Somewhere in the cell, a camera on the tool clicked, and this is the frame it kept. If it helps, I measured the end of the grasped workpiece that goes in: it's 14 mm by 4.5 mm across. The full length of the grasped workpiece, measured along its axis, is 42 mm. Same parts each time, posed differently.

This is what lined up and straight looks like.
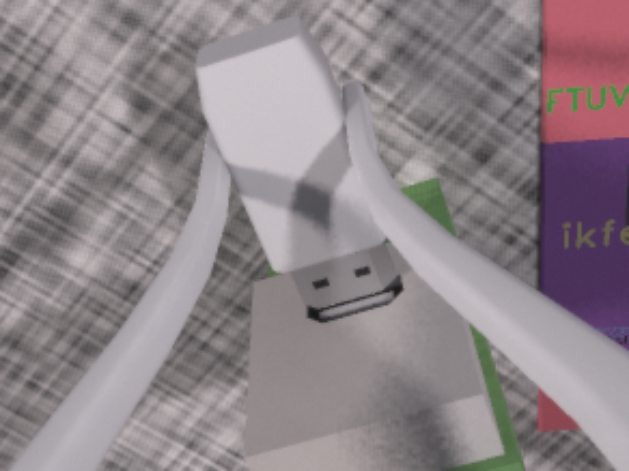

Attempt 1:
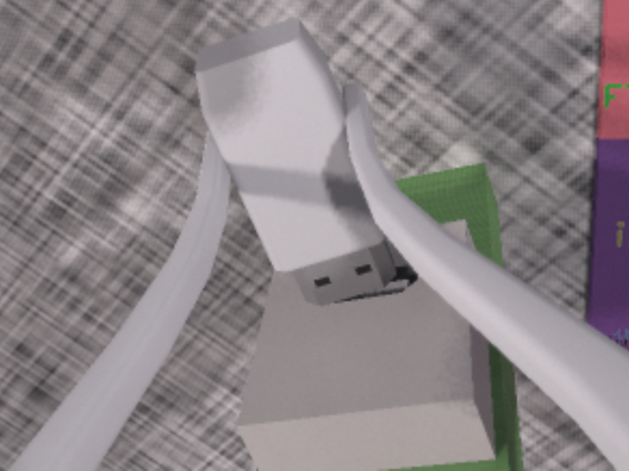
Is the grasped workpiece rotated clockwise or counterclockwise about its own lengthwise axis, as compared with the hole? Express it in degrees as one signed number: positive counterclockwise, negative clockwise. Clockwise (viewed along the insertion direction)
10
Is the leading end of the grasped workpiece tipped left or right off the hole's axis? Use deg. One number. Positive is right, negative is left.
0
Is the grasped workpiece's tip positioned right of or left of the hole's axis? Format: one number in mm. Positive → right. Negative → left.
-2.5
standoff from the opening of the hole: 0.2 mm

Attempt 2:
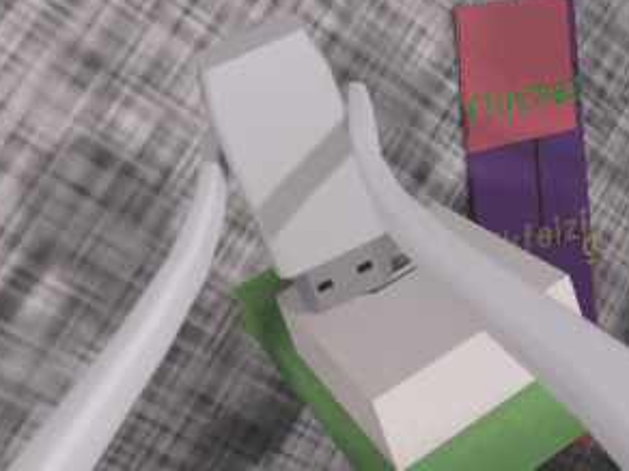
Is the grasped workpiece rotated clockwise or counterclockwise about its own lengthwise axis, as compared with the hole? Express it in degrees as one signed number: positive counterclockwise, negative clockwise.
-13
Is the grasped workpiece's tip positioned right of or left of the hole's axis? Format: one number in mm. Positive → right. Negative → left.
-7.4
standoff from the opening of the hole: 0.6 mm

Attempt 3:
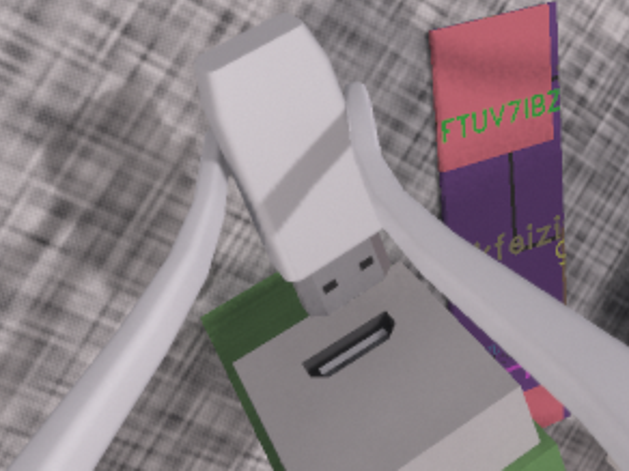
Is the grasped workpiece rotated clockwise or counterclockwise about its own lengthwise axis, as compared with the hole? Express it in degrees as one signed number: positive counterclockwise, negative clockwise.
2
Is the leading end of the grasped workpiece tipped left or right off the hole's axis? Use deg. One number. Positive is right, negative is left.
0
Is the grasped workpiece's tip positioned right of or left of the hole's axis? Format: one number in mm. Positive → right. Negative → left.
3.0
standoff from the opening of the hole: 8.5 mm
